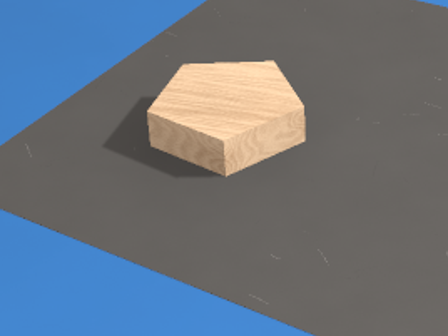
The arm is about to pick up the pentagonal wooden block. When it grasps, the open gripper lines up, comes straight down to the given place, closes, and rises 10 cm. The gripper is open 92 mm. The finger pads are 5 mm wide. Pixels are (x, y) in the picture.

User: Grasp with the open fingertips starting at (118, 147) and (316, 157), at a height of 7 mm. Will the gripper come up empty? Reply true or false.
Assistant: true
